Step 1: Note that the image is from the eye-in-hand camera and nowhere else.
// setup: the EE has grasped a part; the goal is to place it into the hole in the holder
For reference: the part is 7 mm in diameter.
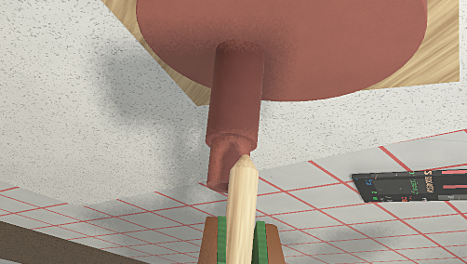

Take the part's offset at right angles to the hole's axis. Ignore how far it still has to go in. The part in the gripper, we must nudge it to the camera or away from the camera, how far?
Away from the camera, 44 mm.
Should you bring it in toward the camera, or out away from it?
Out away from it
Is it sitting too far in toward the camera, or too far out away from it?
Too far in toward the camera
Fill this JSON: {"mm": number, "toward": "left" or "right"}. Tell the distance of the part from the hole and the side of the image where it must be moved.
{"mm": 4, "toward": "left"}
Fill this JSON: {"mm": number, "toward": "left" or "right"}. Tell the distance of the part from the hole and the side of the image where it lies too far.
{"mm": 4, "toward": "right"}
